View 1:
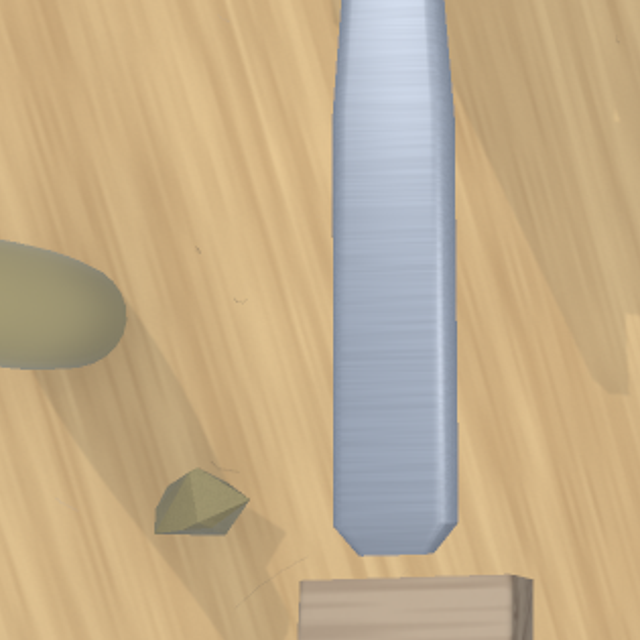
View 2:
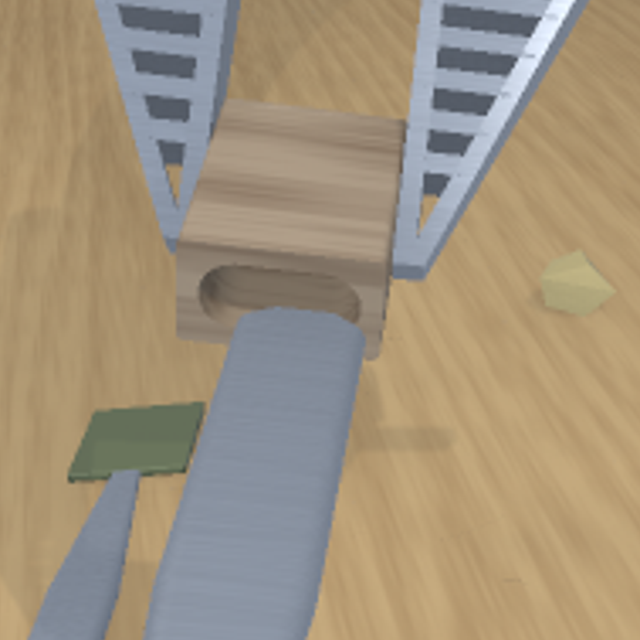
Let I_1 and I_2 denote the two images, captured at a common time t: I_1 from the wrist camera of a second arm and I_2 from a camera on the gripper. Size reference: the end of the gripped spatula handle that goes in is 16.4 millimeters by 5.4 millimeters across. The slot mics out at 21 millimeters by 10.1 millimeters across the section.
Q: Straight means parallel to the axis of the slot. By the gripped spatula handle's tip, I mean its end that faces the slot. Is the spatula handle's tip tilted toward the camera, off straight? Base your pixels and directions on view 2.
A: No.
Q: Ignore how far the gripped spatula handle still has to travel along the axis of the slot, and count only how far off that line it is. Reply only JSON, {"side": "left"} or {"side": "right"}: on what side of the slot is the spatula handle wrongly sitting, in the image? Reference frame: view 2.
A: {"side": "right"}
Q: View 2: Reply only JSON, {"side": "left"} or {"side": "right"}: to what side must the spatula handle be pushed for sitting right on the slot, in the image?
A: {"side": "left"}
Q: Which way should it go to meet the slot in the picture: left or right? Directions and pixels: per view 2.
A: Left
